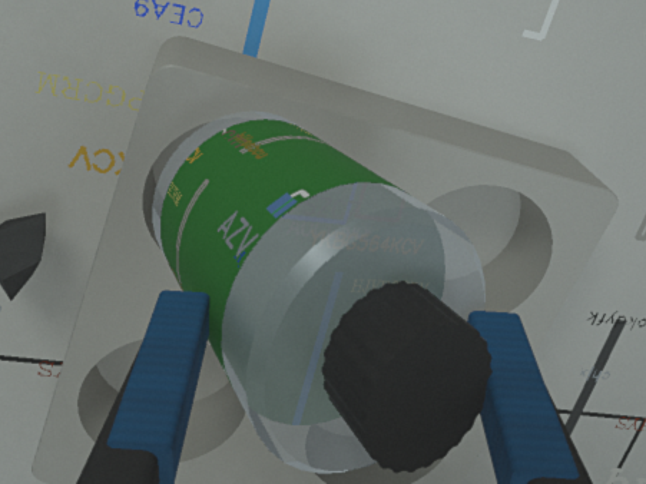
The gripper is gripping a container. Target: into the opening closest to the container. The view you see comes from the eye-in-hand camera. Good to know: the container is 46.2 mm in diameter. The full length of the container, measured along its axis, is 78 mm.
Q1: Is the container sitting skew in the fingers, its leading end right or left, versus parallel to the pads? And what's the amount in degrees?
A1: 28 degrees left
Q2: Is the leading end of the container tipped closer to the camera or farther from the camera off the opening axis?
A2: farther
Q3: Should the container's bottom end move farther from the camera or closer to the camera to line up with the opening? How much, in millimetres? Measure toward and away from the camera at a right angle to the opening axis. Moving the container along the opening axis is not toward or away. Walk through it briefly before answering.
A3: Leading end at (240, 196), opening at (238, 202)
Gap along the axis ≈ 15.2 mm
Pushed straight in, it lands at (240, 167)
Its miss has a component of 35.4 px closer to the camera
Scale that way ≈ 3.09 px/mm
Offset = 35.4 / 3.09 = 11.5 mm
Final answer: 11.5 mm farther
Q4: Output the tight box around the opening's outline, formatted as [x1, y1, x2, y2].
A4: [143, 118, 329, 279]
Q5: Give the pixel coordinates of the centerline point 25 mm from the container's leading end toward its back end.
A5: (280, 238)
